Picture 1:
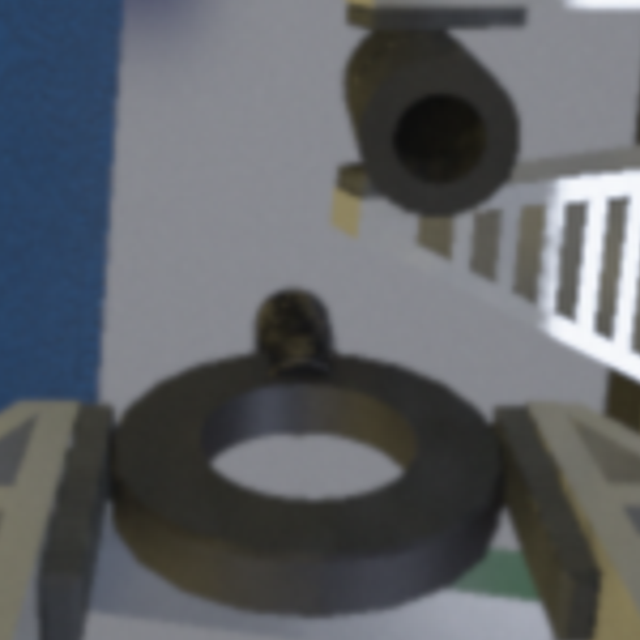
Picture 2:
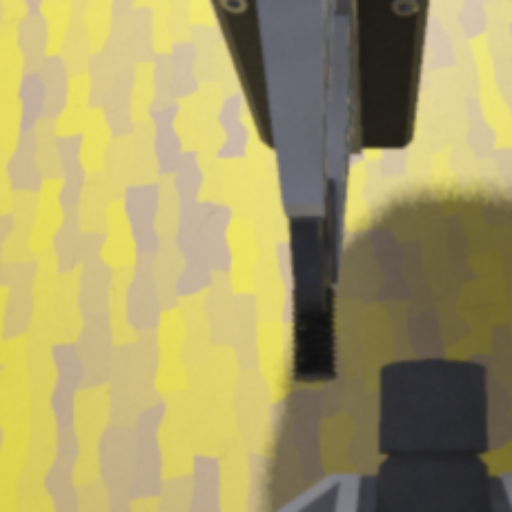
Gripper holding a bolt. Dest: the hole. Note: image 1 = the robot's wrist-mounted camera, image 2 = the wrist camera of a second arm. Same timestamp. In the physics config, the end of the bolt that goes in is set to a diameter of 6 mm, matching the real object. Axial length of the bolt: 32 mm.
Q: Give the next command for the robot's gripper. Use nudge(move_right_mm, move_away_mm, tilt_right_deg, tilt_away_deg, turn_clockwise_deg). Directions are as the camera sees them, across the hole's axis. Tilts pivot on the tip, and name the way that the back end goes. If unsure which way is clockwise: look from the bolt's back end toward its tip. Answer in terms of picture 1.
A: nudge(14.1, -11.3, -1, -4, 0)
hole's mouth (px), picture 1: (440, 139)
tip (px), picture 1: (292, 321)
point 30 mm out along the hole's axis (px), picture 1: (517, 272)
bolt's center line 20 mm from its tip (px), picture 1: (307, 462)
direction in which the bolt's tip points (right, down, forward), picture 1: [-0.09, -0.27, 0.96]
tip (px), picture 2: (314, 379)
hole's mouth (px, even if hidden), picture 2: (433, 369)
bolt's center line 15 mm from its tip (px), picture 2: (313, 270)
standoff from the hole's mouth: 0.5 mm
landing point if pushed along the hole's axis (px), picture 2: (314, 383)
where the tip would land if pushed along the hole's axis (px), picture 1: (291, 319)

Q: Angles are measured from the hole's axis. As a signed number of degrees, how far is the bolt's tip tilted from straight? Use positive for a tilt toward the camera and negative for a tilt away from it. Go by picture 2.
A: -2°

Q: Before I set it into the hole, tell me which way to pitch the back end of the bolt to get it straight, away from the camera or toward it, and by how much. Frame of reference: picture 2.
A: Away from the camera by 2°
